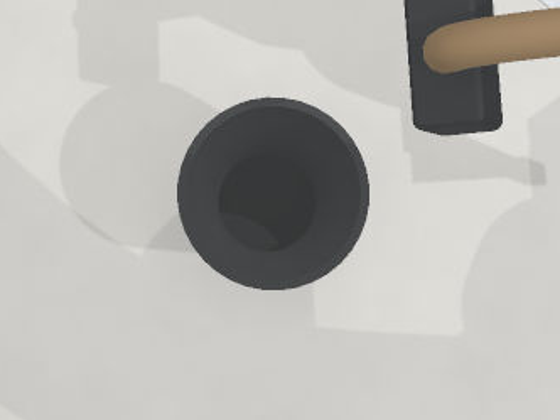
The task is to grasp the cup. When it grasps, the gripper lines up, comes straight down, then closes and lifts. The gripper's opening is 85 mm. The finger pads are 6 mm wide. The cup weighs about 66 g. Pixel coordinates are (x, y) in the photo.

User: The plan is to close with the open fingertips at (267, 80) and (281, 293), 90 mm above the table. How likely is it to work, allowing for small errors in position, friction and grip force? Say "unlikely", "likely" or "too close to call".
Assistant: likely
